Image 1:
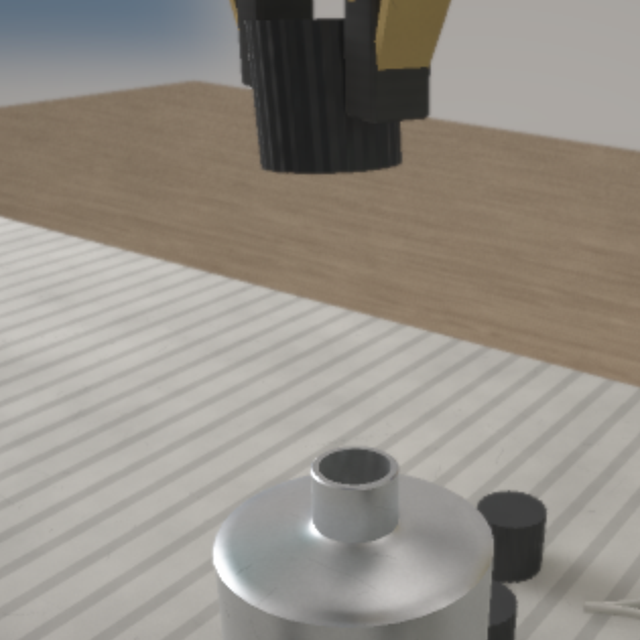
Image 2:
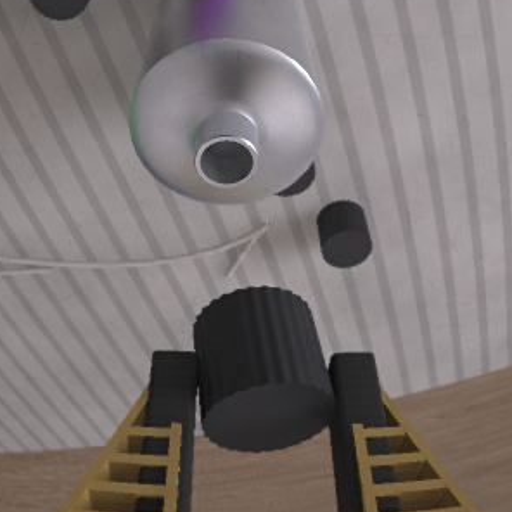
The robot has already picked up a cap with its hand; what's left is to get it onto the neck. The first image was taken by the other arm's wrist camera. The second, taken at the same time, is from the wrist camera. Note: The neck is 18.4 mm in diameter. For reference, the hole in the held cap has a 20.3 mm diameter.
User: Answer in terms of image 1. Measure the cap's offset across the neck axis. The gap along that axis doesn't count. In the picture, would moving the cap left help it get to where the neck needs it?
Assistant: No
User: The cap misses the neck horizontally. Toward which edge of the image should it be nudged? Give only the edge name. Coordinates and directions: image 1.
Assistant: right
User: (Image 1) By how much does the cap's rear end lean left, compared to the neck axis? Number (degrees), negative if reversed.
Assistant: 3
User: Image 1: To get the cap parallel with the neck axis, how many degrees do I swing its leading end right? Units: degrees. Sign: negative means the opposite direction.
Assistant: -3
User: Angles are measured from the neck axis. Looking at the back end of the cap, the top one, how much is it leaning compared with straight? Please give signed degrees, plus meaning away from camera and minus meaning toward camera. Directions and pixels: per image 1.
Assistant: +6°
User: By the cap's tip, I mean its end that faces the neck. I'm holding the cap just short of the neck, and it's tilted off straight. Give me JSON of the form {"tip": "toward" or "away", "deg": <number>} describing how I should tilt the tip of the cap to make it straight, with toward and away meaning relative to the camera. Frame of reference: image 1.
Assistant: {"tip": "away", "deg": 6}
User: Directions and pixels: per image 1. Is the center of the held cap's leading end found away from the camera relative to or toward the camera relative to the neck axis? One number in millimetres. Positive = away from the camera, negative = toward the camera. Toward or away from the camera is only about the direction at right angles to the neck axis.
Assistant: 4.9
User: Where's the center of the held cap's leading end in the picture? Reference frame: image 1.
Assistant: (332, 164)
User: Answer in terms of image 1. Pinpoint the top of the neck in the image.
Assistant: (355, 466)
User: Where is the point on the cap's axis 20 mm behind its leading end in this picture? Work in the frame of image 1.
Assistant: (322, 43)
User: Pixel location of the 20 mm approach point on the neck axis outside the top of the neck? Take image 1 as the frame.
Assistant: (353, 378)
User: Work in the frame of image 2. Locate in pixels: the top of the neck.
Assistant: (226, 162)
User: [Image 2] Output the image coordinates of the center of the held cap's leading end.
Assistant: (252, 326)
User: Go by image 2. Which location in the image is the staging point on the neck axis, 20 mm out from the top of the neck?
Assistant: (226, 207)
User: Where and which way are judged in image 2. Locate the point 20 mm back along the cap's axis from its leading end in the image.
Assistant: (266, 404)
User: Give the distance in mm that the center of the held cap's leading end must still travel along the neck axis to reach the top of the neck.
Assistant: 60.1 mm
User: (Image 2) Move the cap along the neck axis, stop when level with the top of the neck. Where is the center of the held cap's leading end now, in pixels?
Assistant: (247, 163)
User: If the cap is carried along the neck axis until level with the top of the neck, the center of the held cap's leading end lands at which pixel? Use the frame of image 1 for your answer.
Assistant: (339, 455)
